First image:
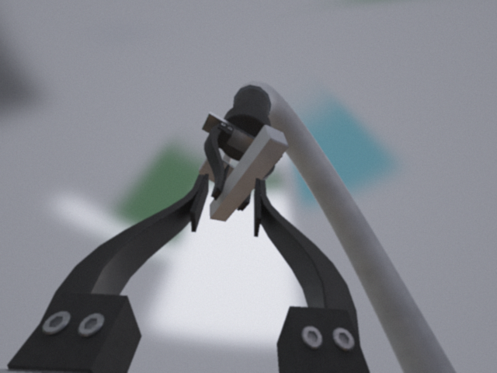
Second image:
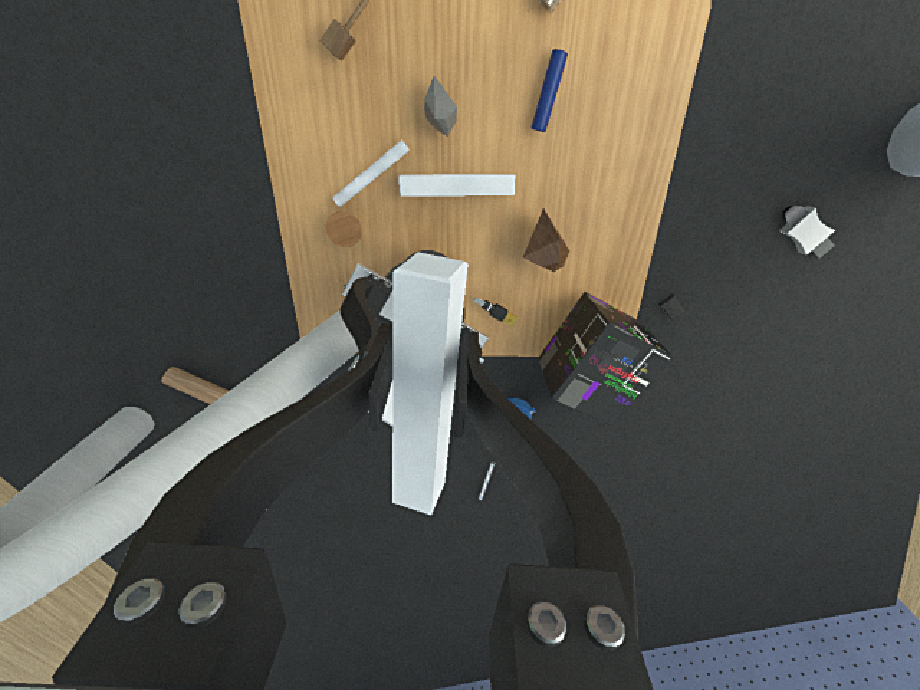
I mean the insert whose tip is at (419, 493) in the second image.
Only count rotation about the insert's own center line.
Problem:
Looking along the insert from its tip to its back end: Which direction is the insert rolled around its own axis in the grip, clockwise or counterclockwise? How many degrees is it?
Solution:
16° counterclockwise
